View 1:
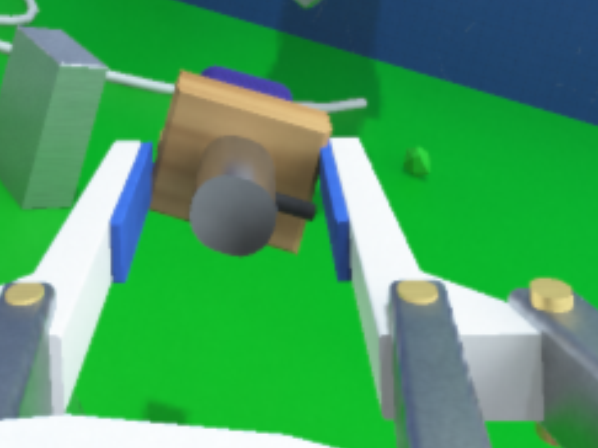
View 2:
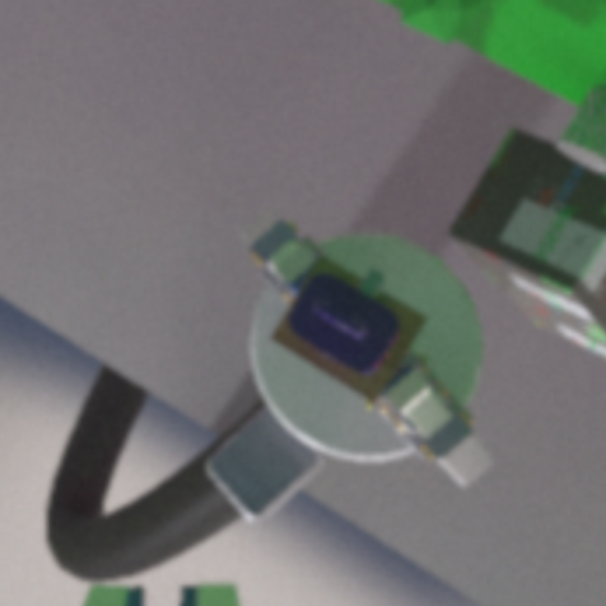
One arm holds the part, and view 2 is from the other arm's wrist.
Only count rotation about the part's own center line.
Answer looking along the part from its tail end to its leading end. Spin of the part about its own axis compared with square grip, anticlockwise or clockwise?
Clockwise

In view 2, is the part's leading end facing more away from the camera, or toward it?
Toward

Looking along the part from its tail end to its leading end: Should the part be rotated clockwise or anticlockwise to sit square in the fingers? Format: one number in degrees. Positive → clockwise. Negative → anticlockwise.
-18
